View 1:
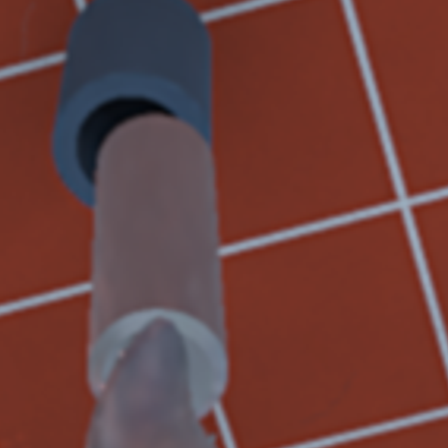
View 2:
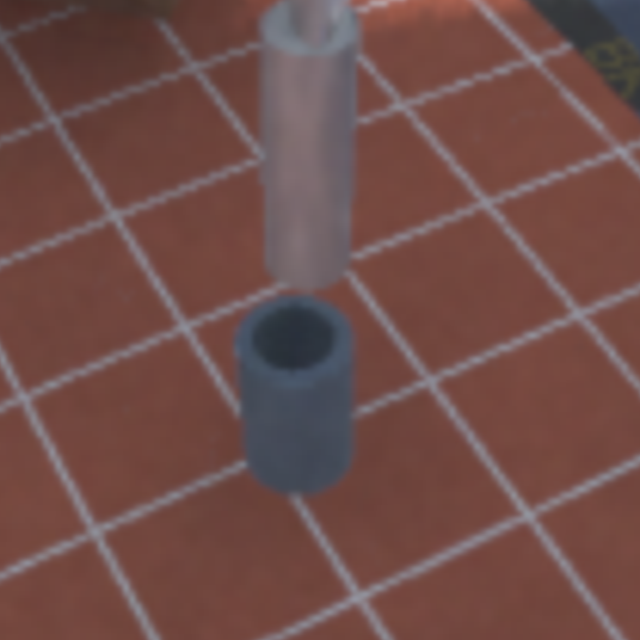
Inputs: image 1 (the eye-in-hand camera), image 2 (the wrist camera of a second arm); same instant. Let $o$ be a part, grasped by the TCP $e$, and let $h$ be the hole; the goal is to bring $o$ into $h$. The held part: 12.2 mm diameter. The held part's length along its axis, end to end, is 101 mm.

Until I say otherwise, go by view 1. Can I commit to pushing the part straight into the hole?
Not yet. Shift the part 2.7 mm left and 3.5 mm to the far side. Then push it straight in.
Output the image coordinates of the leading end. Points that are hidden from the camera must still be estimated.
(155, 164)
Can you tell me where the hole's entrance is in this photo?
(131, 148)
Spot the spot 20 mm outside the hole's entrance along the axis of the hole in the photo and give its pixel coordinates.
(125, 226)
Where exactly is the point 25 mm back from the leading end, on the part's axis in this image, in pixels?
(156, 271)
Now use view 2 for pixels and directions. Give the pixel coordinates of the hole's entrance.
(293, 337)
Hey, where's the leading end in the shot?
(307, 265)
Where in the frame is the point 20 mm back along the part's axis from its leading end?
(308, 165)
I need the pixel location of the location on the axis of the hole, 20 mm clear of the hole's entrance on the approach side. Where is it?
(289, 245)
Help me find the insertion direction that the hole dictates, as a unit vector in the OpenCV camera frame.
[-0.03, 0.54, 0.84]
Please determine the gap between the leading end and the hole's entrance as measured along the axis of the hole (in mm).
11.8 mm
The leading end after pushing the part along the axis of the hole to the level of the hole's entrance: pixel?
(308, 317)
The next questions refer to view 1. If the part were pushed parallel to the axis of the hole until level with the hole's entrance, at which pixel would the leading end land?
(157, 120)
